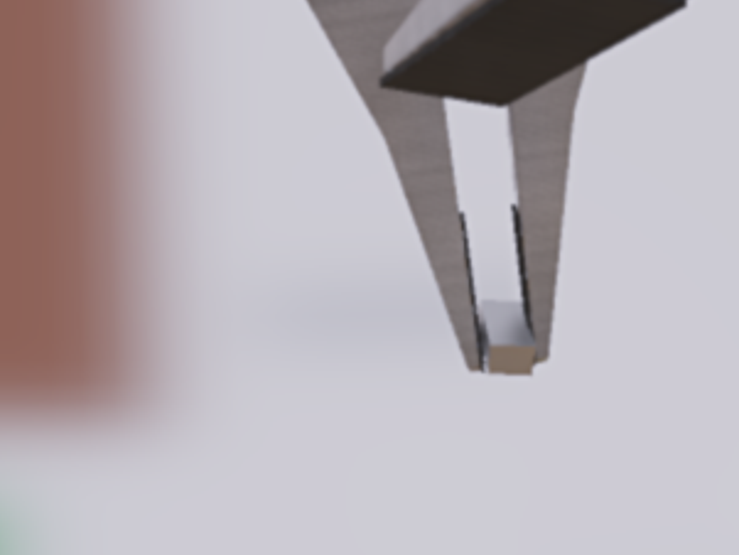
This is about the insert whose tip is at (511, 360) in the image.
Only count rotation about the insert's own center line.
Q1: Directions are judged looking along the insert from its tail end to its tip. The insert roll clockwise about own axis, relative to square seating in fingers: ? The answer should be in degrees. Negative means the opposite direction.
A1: -11

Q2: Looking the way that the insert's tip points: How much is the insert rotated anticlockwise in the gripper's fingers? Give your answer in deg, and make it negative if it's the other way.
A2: 11

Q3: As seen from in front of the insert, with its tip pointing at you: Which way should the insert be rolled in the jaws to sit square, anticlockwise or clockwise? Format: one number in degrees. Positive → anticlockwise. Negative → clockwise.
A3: 11

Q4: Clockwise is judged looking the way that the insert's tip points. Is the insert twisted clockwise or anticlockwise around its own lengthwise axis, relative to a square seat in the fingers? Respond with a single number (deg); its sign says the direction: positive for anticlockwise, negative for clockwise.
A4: 11
